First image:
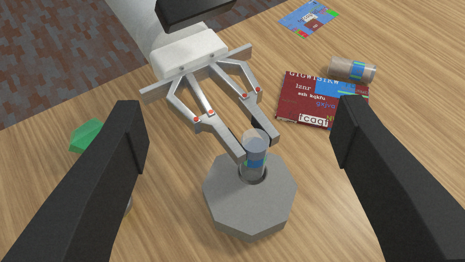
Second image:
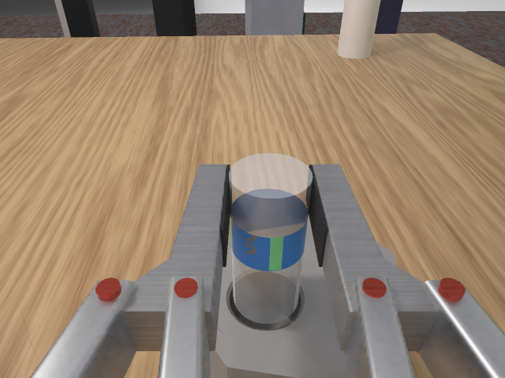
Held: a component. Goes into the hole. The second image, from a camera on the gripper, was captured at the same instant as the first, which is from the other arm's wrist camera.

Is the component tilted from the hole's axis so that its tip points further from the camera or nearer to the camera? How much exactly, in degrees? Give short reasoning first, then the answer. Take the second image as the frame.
If it were straight, the component would be seen about 38° from end-on
It's seen about 38° from end-on
Its back end leans 38 - 38 = 0°
So: 0°

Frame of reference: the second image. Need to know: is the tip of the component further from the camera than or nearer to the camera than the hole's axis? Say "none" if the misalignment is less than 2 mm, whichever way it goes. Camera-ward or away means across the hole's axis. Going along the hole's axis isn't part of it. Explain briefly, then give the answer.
The second image: tip at [265, 297], hole at [265, 296]
The first image: tip at [251, 169], hole at [252, 171]
Let g be the gap along the axis, d the offset away from the second image's camera, and s the offset to the right in the second image
s ≈ 0.2 mm
In the second image it looks -0.5 mm out along the axis: 0.62 g + 0.78 d = -0.5
In the first image it looks 1.5 mm out along the axis: 0.45 g - 0.71 d - 0.55 s = 1.5
Solving: g = 1.1 mm, d = -1.5 mm
So: none

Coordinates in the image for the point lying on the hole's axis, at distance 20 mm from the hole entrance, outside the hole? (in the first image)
[253, 162]

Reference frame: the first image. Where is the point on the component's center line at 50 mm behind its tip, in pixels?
[254, 144]

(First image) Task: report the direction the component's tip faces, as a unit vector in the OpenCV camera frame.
[0.00, 0.55, 0.84]

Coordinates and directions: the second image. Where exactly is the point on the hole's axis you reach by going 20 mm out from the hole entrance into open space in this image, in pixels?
[266, 259]

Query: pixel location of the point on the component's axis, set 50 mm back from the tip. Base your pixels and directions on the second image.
[269, 191]

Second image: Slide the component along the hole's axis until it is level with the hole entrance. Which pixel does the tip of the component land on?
[265, 299]

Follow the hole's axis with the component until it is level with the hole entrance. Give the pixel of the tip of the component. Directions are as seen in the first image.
[251, 170]

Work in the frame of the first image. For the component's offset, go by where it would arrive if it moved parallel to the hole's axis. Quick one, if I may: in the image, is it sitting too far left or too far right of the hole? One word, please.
left

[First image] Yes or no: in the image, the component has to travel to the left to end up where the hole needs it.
No
